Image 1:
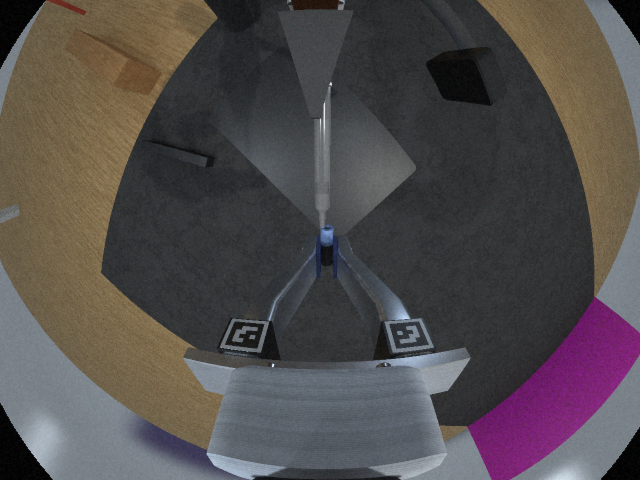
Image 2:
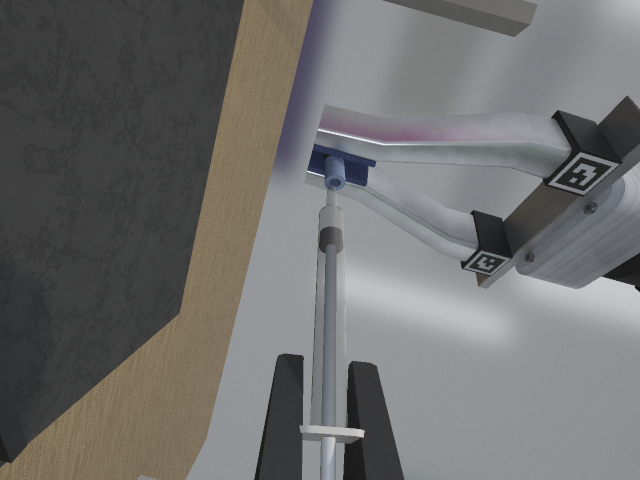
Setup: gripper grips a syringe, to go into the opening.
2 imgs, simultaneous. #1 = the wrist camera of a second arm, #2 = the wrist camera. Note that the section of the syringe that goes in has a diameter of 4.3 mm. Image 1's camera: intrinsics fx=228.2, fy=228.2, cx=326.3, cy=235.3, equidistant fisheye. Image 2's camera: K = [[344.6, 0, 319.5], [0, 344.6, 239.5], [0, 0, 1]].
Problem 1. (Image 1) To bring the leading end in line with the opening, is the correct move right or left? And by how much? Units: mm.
3.0 mm right

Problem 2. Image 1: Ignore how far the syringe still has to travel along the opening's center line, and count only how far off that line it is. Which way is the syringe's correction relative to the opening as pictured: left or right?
Right

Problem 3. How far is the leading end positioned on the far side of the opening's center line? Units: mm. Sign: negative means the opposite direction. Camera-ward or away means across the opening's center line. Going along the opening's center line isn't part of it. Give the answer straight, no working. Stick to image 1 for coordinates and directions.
0.6

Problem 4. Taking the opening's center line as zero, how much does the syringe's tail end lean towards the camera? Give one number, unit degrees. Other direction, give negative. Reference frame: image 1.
-2.2

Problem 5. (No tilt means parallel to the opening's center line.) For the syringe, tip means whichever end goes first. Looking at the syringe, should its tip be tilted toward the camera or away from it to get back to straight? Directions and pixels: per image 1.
away
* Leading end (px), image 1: [322, 226]
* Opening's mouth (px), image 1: [326, 227]
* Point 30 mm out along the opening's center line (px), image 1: [327, 183]
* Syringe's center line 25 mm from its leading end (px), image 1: [322, 190]
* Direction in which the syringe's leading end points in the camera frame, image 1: [-0.01, 0.86, 0.50]
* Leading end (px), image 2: [331, 188]
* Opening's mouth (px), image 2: [335, 183]
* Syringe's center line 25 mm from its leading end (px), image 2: [331, 237]
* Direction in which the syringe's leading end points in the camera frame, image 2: [0.03, -0.77, 0.63]
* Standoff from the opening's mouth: 0.2 mm
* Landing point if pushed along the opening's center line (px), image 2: [331, 188]
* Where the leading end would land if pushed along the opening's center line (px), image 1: [322, 227]
